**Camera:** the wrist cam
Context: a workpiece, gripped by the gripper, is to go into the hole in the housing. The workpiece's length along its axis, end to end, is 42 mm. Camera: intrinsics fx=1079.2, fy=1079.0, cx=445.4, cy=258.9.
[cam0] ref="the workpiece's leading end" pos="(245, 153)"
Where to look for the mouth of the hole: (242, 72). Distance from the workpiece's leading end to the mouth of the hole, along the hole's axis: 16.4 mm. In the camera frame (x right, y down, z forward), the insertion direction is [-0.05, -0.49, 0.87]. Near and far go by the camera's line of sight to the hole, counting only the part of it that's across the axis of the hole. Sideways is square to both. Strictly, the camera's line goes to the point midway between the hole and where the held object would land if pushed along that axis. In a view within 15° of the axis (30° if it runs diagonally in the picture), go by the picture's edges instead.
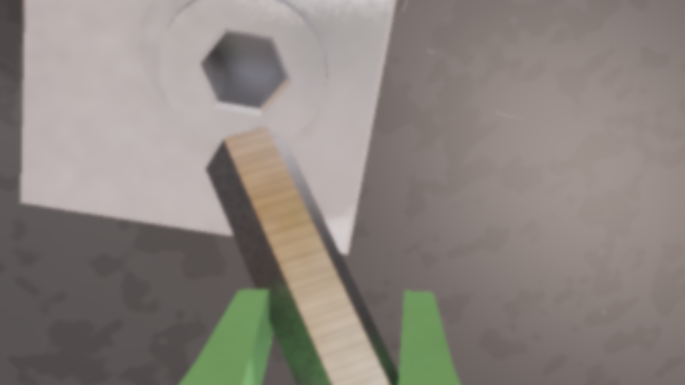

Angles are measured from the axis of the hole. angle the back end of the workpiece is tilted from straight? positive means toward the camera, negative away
-19.1°

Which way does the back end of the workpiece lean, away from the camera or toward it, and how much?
Away from the camera, 19.1 degrees.

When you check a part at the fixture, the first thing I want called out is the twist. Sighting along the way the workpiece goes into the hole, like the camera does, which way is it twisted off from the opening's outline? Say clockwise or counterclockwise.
counterclockwise

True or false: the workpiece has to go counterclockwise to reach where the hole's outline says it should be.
False.

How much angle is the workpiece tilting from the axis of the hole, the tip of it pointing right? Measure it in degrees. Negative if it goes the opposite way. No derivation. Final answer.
-30.5

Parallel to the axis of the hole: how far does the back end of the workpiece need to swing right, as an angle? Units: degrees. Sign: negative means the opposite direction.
-30.5

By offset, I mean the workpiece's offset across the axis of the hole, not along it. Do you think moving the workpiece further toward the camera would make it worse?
No
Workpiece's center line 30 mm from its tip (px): (346, 375)
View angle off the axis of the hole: 21.1 degrees
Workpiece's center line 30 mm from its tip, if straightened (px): (207, 292)
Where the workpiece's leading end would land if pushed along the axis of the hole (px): (260, 99)
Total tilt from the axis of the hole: 35.5 degrees
